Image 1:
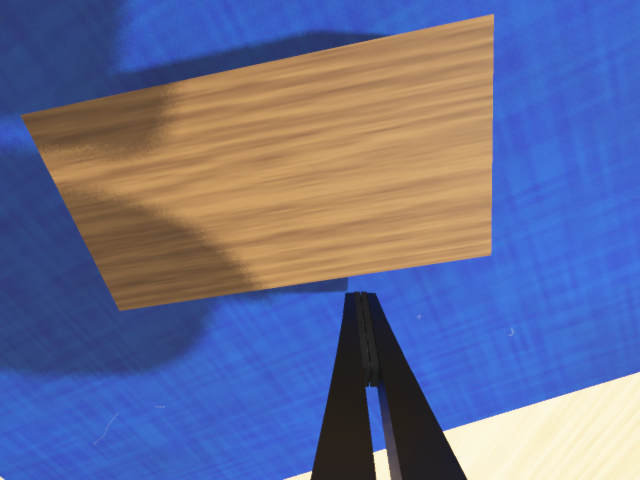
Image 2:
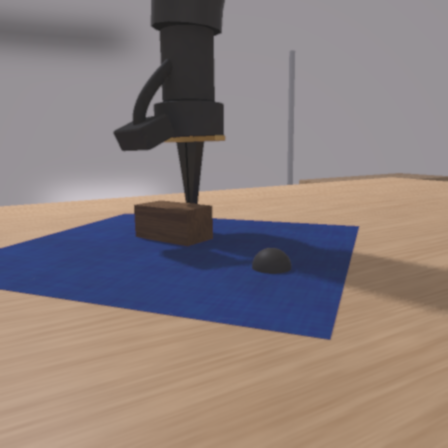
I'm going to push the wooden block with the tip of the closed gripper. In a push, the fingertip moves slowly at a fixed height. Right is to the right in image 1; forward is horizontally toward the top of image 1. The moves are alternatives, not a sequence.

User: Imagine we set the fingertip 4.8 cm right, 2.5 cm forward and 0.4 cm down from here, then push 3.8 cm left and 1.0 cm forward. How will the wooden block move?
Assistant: It slides along with almost no turn.

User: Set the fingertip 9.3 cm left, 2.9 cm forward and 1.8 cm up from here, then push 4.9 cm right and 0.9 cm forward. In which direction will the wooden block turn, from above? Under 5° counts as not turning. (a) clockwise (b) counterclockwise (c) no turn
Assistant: c

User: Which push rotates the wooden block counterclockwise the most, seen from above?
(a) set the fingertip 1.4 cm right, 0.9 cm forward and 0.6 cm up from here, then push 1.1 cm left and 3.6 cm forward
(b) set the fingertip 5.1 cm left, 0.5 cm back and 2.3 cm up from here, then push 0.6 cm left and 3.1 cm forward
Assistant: (a)

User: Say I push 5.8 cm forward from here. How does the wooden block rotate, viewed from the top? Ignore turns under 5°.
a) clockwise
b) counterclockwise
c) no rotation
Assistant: b

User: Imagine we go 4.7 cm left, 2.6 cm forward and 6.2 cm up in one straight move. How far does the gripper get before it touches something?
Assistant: All the way

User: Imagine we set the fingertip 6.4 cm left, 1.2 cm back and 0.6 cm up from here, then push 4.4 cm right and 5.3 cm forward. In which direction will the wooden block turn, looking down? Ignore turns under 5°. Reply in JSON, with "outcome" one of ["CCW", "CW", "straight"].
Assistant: {"outcome": "CW"}

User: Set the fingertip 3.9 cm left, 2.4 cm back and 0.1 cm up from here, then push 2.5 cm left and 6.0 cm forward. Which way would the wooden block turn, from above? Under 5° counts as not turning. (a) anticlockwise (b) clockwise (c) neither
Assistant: b

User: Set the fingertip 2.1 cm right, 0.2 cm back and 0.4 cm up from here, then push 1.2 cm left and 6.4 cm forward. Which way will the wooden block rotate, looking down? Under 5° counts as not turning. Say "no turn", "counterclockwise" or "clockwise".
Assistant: counterclockwise

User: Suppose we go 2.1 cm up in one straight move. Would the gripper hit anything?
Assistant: No.

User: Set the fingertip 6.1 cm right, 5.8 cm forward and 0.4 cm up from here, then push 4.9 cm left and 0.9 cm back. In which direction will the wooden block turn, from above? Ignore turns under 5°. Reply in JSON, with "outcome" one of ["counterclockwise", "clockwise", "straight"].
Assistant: {"outcome": "straight"}

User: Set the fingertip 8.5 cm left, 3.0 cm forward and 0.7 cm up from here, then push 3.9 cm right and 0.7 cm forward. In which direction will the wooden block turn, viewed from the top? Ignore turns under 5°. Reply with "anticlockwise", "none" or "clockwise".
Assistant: none

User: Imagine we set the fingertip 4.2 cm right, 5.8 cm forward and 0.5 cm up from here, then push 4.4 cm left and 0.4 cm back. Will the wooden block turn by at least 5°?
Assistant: Yes.

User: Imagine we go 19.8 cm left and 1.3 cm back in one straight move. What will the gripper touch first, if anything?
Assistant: Nothing

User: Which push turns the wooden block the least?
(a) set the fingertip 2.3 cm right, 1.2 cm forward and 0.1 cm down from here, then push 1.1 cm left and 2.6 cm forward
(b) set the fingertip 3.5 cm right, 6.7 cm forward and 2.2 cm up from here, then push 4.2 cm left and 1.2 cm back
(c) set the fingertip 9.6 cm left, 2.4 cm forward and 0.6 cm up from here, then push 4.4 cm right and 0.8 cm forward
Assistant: (c)
